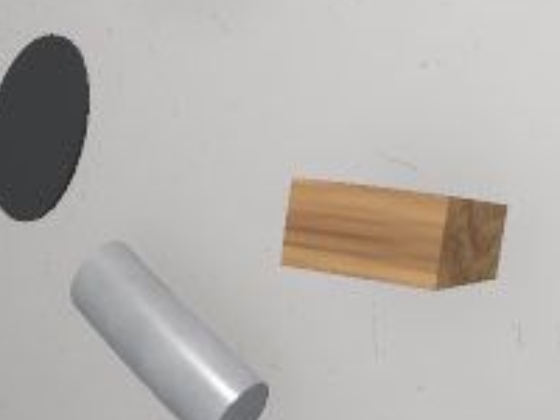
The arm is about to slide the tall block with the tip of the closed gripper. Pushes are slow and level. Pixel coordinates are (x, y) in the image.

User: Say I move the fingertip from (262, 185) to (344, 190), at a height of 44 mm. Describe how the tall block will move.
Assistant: It slides, and turns clockwise by about 10° (seen from above).

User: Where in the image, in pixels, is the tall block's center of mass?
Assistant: (400, 231)

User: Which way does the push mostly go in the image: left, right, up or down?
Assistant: right
